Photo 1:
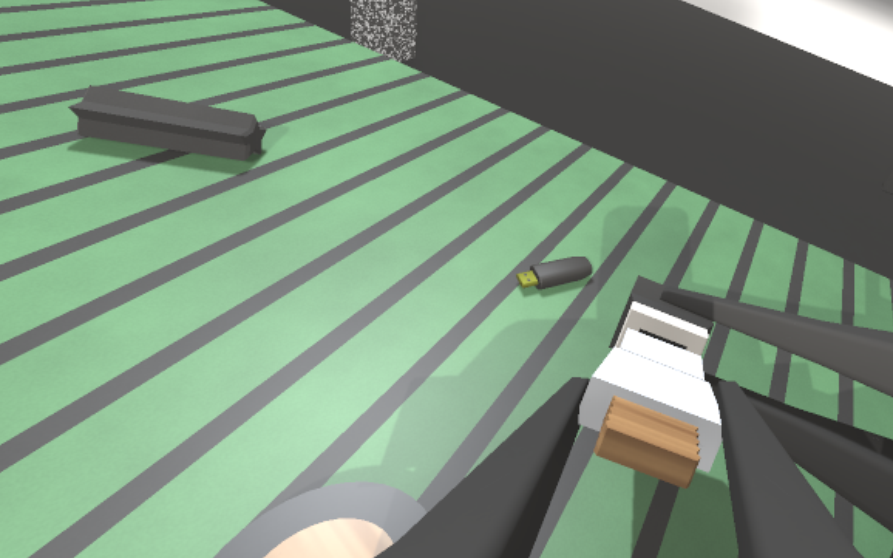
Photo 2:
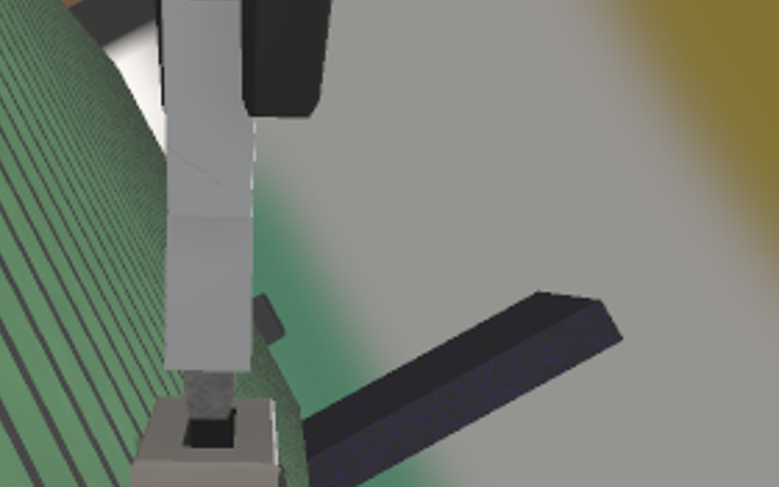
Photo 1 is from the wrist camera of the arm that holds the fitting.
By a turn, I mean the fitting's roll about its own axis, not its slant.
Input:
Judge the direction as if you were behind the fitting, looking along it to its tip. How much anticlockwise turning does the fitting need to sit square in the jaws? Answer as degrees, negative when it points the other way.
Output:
20
